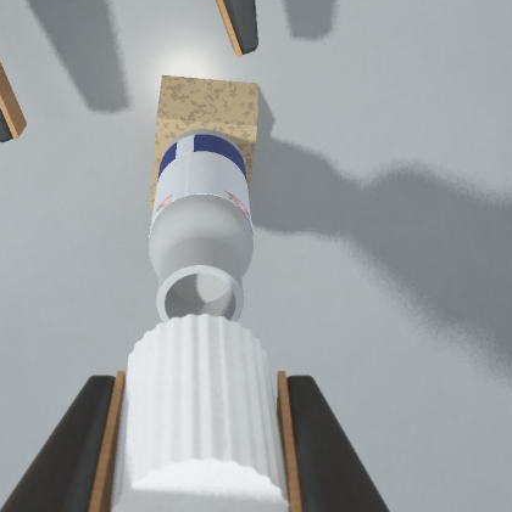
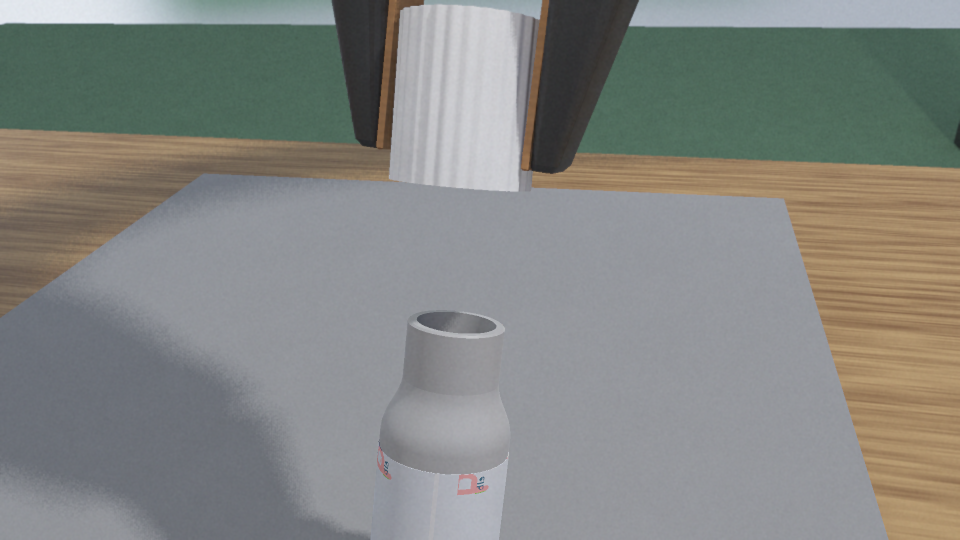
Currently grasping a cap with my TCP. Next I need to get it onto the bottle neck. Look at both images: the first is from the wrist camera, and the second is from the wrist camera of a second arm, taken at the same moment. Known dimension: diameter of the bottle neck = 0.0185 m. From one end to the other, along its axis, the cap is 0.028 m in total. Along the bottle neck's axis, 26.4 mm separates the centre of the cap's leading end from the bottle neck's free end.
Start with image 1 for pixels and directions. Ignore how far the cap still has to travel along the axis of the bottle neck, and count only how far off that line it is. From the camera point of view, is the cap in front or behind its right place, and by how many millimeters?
In front, 5.6 mm
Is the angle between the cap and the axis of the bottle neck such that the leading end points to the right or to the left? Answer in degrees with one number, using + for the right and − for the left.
-2
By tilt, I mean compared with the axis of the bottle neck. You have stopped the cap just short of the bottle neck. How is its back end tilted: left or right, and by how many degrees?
Right, 2°
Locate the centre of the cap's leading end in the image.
(197, 373)
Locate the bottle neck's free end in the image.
(200, 304)
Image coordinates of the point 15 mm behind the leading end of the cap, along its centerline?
(199, 446)
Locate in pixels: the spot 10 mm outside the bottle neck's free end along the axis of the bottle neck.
(199, 336)
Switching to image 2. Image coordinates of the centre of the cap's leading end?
(460, 184)
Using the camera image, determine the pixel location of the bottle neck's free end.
(456, 322)
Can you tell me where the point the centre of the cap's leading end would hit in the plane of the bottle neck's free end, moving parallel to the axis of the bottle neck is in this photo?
(446, 328)
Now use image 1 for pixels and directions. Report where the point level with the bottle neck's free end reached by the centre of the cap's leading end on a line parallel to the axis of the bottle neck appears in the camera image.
(199, 281)
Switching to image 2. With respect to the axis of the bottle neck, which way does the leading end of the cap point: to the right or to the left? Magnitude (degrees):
1° right
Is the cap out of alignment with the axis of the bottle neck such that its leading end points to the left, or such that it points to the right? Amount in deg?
1° right
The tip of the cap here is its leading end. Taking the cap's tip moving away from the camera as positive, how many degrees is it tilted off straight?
-2°
